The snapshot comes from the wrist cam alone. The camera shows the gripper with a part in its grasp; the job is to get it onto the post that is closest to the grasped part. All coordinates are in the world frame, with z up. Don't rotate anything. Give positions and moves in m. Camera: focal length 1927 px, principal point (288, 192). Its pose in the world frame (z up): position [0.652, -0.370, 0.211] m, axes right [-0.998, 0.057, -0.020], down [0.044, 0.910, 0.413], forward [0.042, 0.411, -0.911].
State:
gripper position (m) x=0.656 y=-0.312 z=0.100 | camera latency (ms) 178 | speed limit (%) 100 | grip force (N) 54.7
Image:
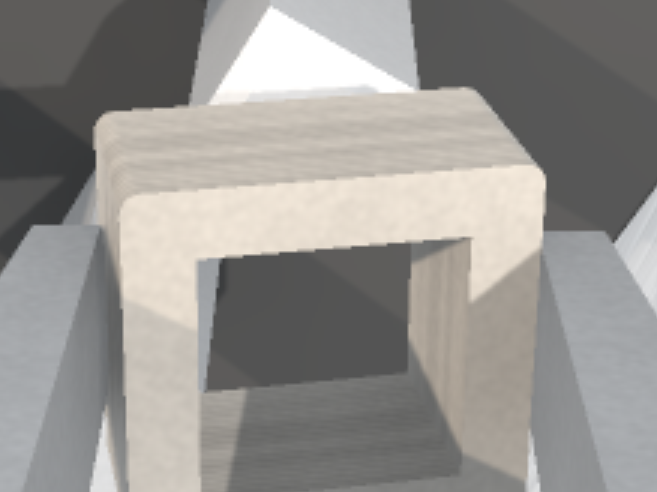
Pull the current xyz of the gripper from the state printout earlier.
x=0.656 y=-0.312 z=0.100
